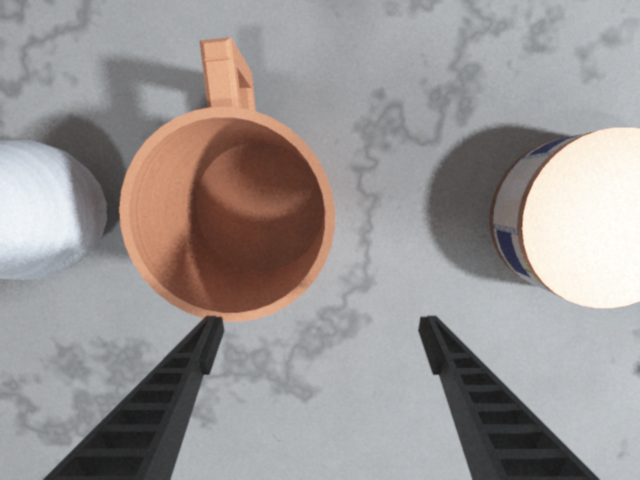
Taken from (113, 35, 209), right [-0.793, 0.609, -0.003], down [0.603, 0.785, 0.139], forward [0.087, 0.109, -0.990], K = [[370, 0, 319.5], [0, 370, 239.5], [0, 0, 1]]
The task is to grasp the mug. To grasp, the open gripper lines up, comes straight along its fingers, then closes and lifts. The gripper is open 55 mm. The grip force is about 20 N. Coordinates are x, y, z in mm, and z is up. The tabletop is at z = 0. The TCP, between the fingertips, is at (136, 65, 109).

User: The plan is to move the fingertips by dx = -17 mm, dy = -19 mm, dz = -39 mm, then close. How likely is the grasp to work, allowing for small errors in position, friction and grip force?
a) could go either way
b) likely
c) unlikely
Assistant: b
